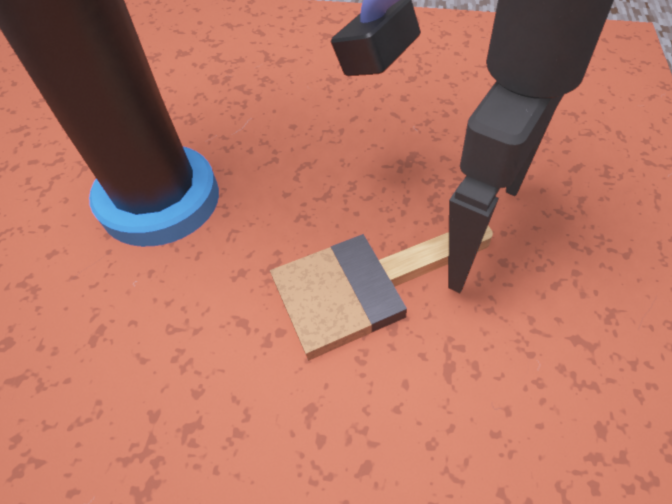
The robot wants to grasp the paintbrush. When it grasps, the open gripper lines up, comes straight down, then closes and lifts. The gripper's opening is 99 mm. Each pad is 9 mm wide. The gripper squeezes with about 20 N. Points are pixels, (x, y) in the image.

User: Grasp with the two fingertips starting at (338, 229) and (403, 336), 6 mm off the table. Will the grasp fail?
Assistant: No
